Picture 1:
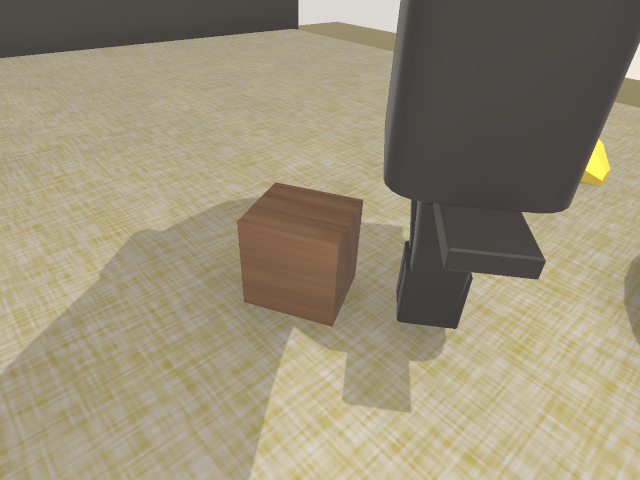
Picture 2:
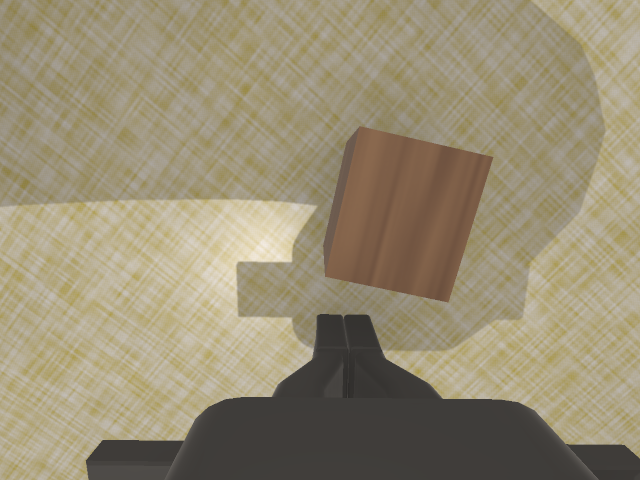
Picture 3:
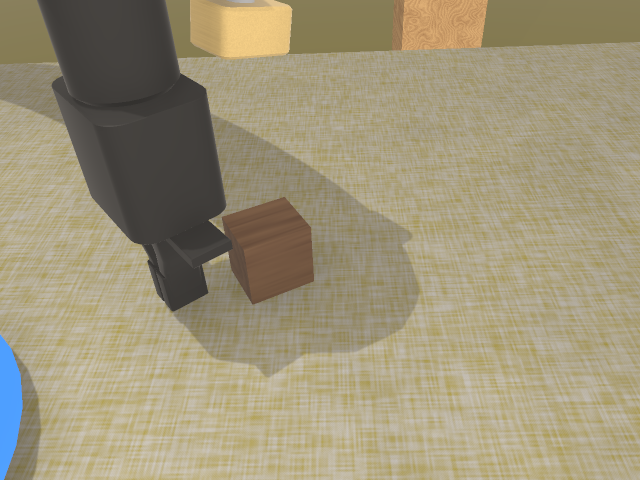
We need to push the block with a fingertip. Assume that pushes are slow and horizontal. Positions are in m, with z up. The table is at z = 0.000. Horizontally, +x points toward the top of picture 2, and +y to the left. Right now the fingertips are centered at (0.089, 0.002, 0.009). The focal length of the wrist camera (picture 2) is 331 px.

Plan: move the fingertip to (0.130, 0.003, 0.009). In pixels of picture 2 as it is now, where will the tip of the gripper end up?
(341, 238)

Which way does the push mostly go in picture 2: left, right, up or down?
up

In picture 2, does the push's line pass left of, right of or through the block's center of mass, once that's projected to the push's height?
Left of it

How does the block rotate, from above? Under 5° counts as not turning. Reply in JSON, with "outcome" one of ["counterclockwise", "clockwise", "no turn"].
{"outcome": "clockwise"}
